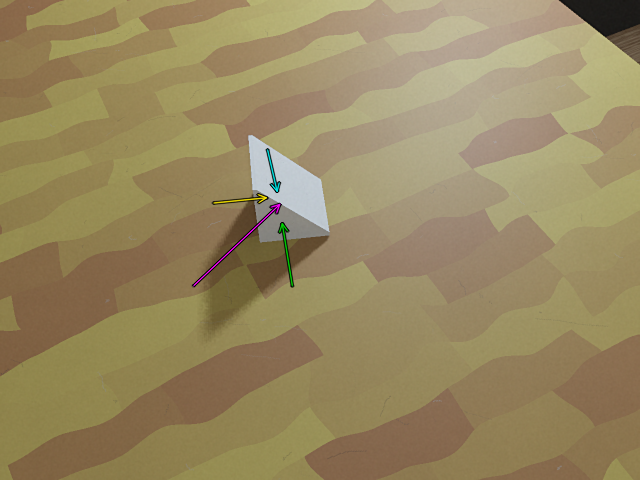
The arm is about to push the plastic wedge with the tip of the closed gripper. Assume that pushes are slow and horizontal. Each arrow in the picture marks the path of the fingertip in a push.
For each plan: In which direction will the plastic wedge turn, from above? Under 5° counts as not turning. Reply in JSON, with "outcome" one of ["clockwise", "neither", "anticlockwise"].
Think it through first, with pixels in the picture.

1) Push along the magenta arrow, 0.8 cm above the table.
Center of mass: (280, 195)
Path: (193, 285) to (279, 204)
The line of the push goes through the center of mass.
The fingertip meets that side 45° from head-on, so it slides along it, and the force ends up right of the center of mass.
That turns it counterclockwise.
Answer: {"outcome": "anticlockwise"}
